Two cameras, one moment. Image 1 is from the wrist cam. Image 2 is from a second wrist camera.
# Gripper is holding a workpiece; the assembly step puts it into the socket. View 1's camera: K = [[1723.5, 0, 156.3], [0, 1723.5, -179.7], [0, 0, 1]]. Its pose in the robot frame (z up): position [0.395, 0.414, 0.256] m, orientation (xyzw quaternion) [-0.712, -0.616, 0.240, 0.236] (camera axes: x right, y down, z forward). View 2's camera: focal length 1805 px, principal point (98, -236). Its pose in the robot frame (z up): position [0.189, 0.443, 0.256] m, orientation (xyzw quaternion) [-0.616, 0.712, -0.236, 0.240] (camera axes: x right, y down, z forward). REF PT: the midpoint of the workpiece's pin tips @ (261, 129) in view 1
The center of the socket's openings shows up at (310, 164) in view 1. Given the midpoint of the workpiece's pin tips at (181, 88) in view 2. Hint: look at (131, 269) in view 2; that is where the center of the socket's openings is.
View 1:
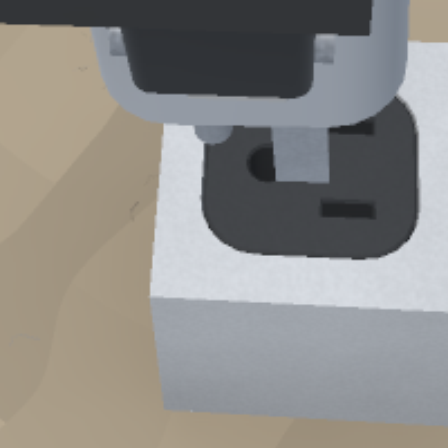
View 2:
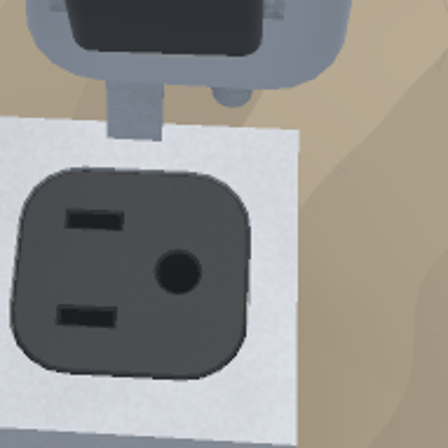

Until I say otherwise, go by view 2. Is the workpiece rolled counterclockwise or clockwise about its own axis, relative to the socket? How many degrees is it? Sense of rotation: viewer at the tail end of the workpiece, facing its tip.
0°

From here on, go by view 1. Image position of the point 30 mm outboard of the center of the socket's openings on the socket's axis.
(315, 49)

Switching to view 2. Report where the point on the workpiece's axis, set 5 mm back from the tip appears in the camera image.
(182, 67)

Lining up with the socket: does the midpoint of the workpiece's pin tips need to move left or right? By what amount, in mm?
Left, 7.3 mm

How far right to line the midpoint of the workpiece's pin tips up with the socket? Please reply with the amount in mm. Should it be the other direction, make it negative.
-7.3

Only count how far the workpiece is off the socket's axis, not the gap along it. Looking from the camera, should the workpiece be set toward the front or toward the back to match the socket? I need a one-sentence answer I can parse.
It should be set toward the front.

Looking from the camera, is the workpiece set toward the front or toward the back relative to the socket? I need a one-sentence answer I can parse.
It is set toward the back.

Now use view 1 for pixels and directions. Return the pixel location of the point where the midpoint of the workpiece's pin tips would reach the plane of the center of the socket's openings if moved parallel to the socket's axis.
(262, 231)

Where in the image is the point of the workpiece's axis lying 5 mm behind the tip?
(259, 109)

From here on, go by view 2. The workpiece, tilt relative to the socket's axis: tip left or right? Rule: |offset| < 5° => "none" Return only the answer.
none

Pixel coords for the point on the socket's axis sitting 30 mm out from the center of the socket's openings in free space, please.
(121, 157)

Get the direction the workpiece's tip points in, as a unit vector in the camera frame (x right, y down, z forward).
[0.01, 0.63, 0.78]

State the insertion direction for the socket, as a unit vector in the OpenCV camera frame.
[0.05, 0.63, 0.77]

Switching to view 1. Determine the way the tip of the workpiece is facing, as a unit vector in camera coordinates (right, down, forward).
[0.09, 0.63, 0.77]

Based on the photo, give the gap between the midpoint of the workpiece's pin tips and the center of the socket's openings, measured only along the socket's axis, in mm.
27.8 mm

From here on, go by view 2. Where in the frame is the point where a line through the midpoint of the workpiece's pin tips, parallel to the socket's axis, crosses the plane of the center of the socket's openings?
(184, 195)
